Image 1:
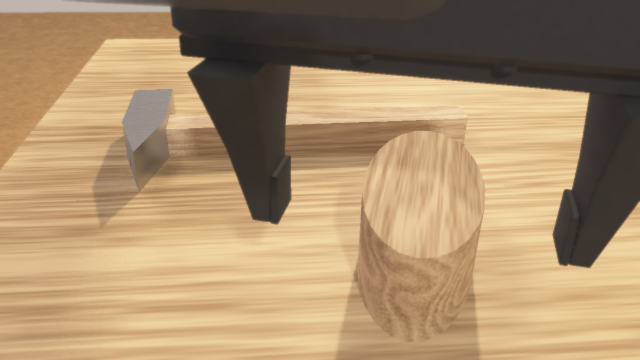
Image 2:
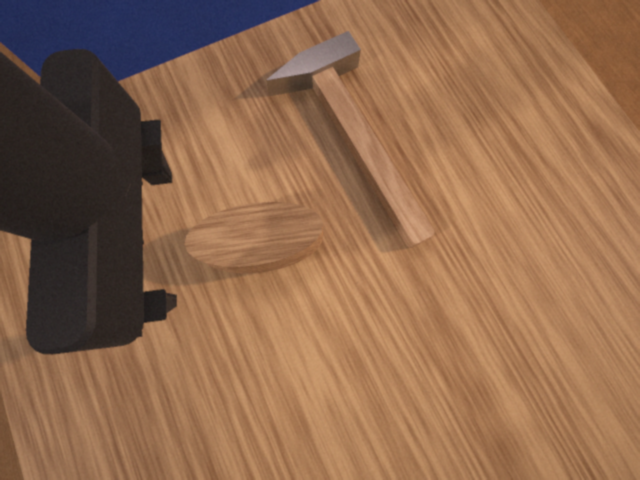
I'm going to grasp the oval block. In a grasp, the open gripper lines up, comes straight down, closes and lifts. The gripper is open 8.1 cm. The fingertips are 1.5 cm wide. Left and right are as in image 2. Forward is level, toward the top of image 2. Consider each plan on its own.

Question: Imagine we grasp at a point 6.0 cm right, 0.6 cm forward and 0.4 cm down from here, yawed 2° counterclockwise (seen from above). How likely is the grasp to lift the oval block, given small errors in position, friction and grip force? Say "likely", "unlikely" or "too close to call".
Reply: unlikely

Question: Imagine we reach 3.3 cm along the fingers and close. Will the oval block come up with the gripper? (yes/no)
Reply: no

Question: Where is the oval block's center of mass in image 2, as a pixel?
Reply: [258, 239]

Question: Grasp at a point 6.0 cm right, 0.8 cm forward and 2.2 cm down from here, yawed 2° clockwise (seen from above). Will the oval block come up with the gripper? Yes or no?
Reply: Yes

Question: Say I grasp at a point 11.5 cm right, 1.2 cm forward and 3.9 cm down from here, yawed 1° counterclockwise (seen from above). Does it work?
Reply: No

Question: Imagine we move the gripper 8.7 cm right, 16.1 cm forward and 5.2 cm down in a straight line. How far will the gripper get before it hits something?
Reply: About 6.0 cm

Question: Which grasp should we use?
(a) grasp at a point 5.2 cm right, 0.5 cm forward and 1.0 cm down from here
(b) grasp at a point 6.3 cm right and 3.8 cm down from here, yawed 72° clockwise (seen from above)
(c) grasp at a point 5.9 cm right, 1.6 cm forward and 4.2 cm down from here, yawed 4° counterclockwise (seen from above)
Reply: (c)

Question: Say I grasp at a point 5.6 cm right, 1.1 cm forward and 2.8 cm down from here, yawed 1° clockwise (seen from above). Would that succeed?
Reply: Yes

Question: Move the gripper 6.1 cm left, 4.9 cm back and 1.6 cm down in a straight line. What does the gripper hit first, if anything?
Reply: Nothing

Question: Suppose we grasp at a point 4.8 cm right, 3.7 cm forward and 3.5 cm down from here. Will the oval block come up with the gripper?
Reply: No

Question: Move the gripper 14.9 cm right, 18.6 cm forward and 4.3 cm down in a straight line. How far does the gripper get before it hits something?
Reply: About 9.1 cm

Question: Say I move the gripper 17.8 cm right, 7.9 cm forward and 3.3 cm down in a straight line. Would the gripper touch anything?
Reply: Yes
